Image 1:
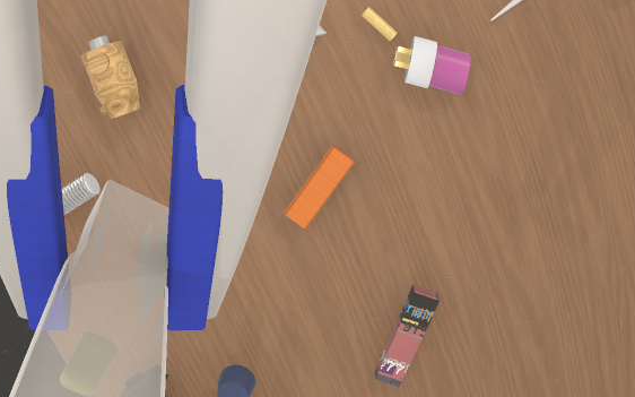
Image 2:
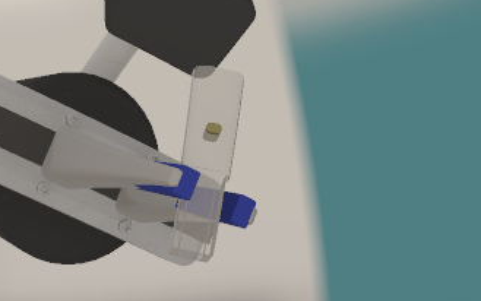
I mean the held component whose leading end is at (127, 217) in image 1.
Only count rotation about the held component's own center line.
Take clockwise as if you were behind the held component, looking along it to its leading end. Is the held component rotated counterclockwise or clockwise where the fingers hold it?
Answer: clockwise

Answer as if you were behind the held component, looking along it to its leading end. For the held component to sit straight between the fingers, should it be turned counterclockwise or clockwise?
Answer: counterclockwise

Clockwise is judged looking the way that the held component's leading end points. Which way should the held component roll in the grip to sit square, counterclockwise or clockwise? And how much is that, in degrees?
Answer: 26° counterclockwise
